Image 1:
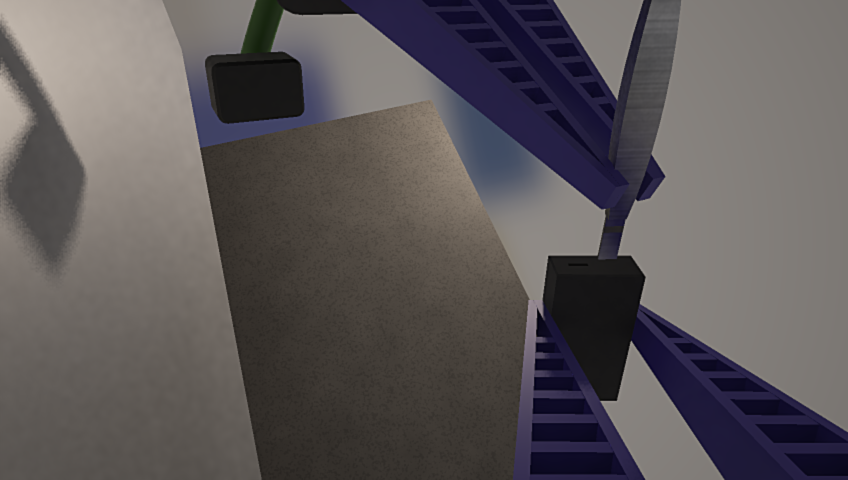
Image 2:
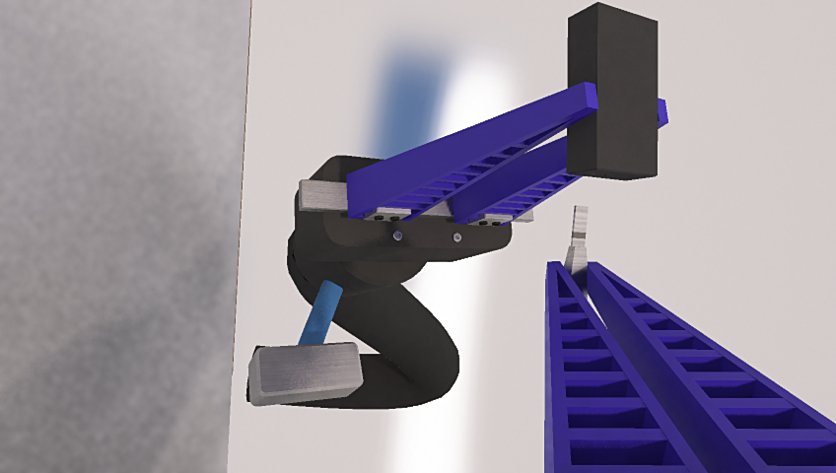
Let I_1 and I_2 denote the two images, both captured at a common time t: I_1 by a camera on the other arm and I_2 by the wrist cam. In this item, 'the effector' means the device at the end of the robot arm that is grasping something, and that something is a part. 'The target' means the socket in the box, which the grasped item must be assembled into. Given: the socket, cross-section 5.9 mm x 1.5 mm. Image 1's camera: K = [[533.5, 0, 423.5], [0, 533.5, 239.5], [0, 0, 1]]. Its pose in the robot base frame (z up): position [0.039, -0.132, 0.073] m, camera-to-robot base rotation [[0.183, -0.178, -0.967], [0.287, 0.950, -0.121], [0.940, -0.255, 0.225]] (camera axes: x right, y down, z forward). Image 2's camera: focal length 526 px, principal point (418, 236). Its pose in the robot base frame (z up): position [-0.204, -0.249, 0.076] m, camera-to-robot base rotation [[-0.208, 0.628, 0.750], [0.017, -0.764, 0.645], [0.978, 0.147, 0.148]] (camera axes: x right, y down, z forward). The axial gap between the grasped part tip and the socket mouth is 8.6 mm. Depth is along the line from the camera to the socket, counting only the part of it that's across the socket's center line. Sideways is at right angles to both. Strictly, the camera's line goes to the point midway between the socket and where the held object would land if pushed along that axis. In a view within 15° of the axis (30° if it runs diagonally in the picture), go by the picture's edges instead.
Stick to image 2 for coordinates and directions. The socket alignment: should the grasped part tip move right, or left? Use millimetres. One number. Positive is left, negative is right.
-5.3

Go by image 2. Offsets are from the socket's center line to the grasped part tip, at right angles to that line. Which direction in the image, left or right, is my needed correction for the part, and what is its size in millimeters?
Right, 5.3 mm

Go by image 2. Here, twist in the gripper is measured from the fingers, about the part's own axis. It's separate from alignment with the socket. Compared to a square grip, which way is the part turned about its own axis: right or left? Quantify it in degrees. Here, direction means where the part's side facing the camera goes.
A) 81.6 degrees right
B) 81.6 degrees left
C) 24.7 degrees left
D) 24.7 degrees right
D

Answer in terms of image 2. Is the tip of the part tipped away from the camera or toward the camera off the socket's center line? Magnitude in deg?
toward, 3.2 degrees

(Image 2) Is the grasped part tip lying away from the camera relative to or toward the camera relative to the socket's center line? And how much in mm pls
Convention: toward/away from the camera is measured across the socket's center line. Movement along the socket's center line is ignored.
away, 10.5 mm

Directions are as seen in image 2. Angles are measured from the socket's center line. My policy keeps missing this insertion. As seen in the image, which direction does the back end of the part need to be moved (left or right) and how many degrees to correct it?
Right, 4.8 degrees

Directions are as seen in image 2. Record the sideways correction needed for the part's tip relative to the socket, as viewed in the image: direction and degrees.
Left, 4.8°
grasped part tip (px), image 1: (606, 258)
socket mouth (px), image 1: (578, 264)
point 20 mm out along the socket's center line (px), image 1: (588, 203)
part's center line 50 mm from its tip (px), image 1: (646, 74)
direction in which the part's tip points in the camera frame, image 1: [0.01, 0.83, 0.55]
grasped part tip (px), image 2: (581, 205)
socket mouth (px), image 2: (599, 174)
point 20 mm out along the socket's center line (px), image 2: (599, 240)
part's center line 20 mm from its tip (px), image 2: (575, 267)
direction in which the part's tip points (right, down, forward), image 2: [0.08, -1.00, -0.05]
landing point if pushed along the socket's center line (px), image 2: (581, 179)
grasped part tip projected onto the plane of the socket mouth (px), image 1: (601, 284)

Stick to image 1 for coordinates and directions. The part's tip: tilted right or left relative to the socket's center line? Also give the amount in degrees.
left, 0.9 degrees
